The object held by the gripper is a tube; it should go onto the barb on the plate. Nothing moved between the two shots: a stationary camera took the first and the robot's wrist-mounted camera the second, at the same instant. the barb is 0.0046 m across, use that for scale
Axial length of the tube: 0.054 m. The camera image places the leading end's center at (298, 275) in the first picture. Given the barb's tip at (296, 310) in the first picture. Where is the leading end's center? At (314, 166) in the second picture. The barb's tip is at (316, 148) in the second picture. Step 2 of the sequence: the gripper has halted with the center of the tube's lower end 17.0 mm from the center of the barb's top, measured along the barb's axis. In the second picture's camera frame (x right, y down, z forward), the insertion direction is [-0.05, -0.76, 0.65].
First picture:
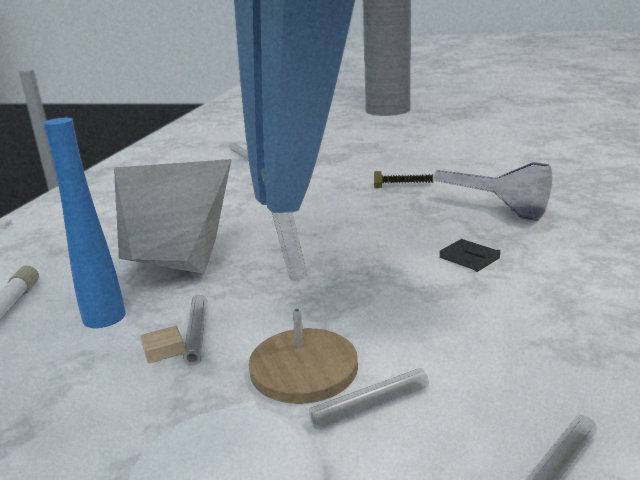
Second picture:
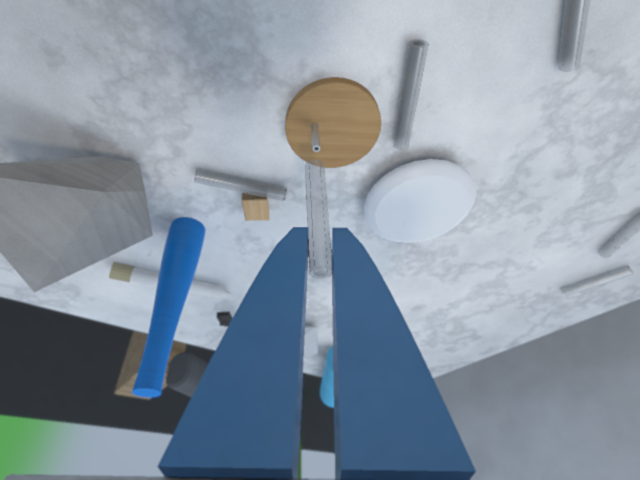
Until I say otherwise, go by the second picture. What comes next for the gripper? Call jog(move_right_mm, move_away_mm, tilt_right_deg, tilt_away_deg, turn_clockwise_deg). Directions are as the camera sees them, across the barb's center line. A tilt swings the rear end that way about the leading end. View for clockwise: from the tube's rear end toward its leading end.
jog(1.5, 2.8, 0, -9, 0)
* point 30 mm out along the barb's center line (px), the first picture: (292, 253)
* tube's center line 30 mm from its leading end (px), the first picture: (283, 218)
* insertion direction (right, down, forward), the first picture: [0.06, 0.91, 0.42]
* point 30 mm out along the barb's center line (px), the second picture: (319, 189)
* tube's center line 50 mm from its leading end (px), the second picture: (320, 264)
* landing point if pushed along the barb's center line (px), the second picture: (313, 144)
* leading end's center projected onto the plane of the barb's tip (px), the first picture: (300, 307)
